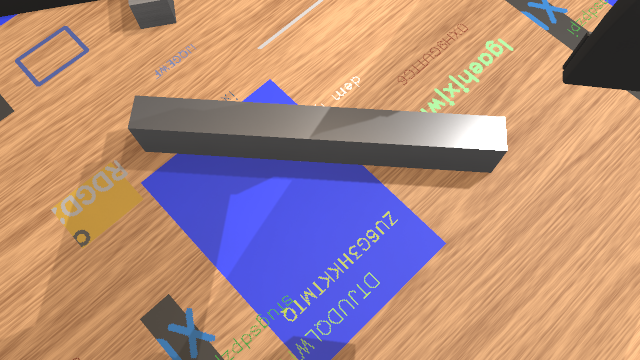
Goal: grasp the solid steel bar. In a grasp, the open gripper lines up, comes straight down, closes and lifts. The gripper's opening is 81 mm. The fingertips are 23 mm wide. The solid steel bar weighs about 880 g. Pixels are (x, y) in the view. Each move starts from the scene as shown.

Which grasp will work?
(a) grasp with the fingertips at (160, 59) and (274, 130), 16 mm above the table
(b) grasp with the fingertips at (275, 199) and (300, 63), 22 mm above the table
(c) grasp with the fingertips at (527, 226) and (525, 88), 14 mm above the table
(b)

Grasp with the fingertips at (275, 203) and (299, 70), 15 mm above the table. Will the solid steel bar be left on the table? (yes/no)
no

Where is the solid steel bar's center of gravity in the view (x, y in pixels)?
(317, 135)

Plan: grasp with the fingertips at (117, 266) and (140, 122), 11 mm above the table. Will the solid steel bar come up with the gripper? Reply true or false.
false

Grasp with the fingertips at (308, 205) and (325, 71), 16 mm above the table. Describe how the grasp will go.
It's held firmly, and lifts cleanly.

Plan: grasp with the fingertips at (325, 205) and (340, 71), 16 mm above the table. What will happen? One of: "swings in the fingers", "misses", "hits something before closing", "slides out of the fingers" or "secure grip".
secure grip

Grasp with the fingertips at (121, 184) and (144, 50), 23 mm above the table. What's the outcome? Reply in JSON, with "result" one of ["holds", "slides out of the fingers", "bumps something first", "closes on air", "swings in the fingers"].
{"result": "swings in the fingers"}
